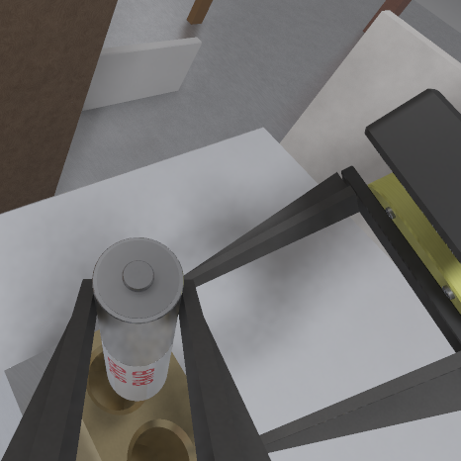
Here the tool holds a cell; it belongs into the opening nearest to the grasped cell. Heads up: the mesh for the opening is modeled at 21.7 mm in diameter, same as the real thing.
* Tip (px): [137, 367]
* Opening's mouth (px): [118, 376]
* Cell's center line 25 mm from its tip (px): [137, 342]
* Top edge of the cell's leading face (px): [138, 335]
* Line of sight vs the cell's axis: 15 deg
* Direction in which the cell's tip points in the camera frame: [-0.02, 0.65, 0.76]
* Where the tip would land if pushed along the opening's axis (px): [122, 383]
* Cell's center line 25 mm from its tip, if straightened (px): [163, 338]

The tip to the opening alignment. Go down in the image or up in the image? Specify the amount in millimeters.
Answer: 2.4 mm up

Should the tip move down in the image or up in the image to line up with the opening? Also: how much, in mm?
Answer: 2.4 mm up

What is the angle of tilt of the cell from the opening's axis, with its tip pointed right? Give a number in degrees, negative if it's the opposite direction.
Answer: 18

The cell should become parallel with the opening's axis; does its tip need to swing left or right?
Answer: Left

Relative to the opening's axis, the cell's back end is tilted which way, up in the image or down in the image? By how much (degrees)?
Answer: 4 deg down

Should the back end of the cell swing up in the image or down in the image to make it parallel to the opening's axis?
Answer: Up
